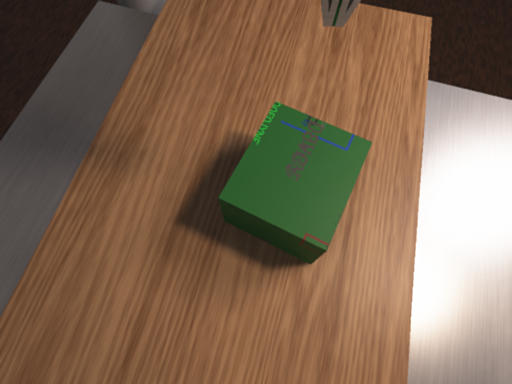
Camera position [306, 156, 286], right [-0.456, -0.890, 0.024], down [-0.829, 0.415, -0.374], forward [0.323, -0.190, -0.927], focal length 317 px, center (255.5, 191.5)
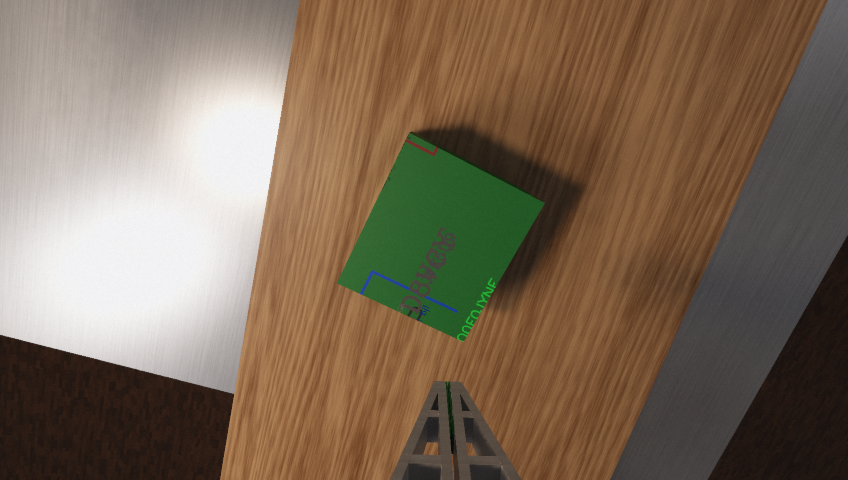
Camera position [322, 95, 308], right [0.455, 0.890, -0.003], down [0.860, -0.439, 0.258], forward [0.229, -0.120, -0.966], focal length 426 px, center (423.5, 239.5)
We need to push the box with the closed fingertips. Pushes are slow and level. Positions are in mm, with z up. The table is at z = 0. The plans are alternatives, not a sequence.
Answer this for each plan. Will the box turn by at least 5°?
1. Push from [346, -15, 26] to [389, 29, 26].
Yes.
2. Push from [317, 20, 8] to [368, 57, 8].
No.
